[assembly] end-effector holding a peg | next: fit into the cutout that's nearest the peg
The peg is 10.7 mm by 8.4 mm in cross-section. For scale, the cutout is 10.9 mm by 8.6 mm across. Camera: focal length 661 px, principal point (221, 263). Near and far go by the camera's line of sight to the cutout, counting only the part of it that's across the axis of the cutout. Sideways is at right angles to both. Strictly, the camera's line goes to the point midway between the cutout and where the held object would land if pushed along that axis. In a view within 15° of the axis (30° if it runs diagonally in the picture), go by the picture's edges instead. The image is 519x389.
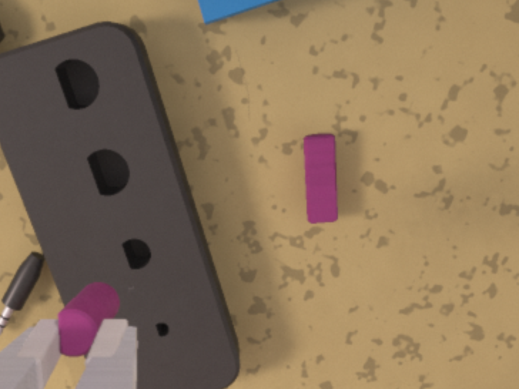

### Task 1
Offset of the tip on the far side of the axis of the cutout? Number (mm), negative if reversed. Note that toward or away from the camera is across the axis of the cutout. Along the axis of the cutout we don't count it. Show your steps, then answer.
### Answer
Tip at (99, 301), cutout at (134, 254)
Gap along the axis ≈ 54.0 mm
Pushed straight in, it lands at (127, 243)
Its miss has a component of 7.0 px towards the camera
Scale that way ≈ 2.82 px/mm
Offset = 7.0 / 2.82 = 2.5 mm
Final answer: -2.5

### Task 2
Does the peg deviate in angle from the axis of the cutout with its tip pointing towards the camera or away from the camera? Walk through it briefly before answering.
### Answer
If it were straight, the peg would be seen about 24° from end-on
It's seen about 17° from end-on
Its back end leans 24 - 17 = 7° towards the camera, so its tip points away from the camera
Final answer: away

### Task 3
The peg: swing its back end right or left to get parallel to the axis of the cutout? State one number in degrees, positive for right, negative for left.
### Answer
4

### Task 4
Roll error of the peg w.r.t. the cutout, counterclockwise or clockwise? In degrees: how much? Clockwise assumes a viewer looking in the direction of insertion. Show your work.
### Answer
Across its tip, its midline runs from (86, 301) to (112, 301)
Matched to the cutout, that would run from (86, 305) to (112, 298)
So it's rolled about 17° clockwise
Final answer: clockwise, 17 deg

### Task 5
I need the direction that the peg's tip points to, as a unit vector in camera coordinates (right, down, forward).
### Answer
[0.01, -0.17, 0.98]

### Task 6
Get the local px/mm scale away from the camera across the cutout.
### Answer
2.8

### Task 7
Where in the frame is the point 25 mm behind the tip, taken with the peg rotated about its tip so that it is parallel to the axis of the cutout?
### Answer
(79, 342)
